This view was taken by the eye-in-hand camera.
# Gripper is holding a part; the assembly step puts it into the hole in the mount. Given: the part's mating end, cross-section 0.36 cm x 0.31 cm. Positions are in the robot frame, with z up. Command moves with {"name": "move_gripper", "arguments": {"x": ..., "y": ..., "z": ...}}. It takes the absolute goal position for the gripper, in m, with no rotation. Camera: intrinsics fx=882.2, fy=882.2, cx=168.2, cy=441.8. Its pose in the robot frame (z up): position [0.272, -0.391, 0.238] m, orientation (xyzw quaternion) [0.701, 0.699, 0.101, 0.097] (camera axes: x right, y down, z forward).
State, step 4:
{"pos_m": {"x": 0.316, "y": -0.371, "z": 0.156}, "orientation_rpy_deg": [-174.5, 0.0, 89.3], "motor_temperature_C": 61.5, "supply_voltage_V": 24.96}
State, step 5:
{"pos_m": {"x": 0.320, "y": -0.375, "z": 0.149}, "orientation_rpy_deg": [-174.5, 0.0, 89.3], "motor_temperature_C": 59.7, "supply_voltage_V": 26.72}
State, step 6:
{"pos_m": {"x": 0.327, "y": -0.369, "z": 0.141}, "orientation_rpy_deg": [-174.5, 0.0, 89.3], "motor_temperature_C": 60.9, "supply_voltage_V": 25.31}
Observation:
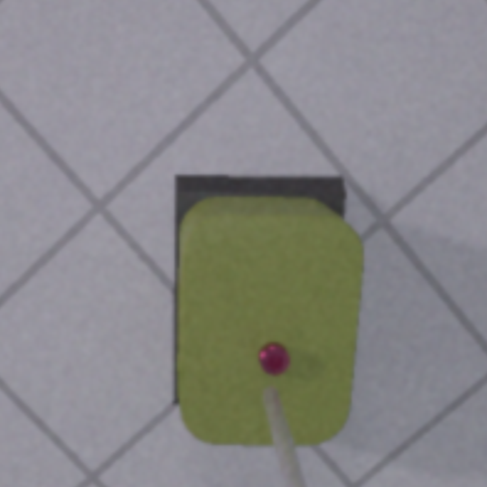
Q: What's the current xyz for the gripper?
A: {"x": 0.327, "y": -0.369, "z": 0.141}

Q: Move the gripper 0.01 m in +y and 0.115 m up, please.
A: {"name": "move_gripper", "arguments": {"x": 0.327, "y": -0.359, "z": 0.256}}

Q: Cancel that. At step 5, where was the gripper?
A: {"x": 0.320, "y": -0.375, "z": 0.149}
